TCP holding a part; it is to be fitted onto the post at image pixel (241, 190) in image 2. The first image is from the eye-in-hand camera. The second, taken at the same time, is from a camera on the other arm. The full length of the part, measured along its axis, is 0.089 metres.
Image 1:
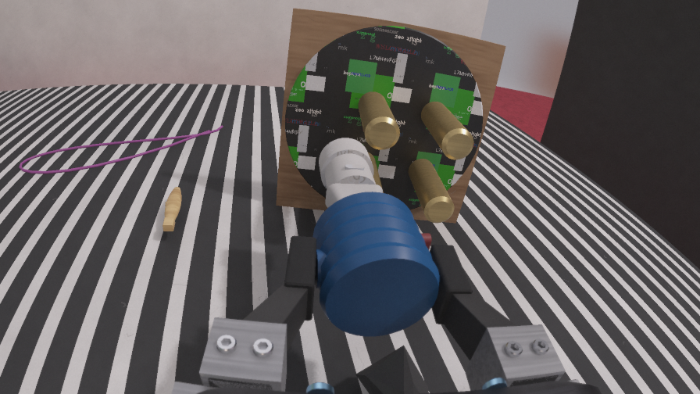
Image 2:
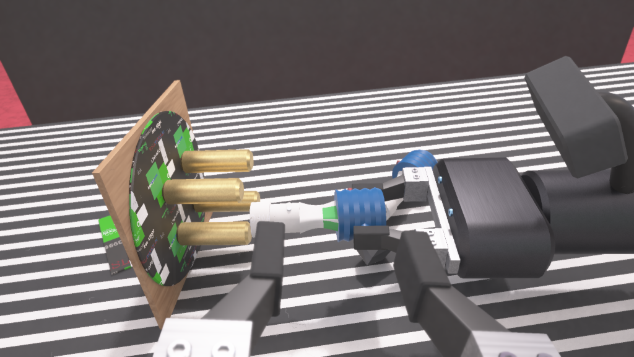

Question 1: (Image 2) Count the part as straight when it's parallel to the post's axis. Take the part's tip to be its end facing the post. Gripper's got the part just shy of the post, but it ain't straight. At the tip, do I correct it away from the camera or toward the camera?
Away
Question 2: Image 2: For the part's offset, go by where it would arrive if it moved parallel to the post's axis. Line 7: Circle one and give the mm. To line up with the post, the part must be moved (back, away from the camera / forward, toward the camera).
Back, away from the camera, 7 mm
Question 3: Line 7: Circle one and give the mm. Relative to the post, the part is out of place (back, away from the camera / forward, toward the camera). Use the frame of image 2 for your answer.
Forward, toward the camera, 7 mm
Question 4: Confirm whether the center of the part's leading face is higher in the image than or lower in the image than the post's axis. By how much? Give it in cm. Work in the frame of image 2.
2.0 cm lower
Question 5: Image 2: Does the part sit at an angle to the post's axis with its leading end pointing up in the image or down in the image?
Down
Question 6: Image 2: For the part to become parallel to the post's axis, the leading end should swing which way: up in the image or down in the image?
Up
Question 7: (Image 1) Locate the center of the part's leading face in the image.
[343, 160]
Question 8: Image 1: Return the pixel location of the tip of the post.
[382, 134]
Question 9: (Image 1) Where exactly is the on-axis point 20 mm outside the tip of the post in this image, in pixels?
[388, 150]
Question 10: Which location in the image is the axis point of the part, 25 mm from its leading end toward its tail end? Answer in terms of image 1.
[351, 187]
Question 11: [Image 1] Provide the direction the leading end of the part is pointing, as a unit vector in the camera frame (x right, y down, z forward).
[-0.14, -0.53, 0.83]
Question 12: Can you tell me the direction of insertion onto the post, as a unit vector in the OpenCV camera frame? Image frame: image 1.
[-0.04, -0.49, 0.87]
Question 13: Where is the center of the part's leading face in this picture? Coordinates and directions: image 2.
[252, 219]
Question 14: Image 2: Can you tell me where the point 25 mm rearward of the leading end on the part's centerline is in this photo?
[288, 218]
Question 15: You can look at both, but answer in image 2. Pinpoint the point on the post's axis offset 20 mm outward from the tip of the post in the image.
[269, 189]
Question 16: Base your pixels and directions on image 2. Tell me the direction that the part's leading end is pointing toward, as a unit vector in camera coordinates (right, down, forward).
[-1.00, 0.05, -0.04]
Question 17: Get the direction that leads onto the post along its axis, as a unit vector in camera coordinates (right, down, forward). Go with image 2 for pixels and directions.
[-1.00, 0.02, 0.07]
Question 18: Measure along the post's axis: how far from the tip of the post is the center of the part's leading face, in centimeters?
0.9 cm
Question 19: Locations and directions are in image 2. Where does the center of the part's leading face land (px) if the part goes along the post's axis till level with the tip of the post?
[239, 220]
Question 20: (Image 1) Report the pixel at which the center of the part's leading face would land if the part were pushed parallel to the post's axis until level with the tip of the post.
[343, 153]
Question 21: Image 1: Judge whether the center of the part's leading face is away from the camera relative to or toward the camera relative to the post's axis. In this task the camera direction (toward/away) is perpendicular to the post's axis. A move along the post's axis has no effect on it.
Away
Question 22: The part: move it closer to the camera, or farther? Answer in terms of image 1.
Closer
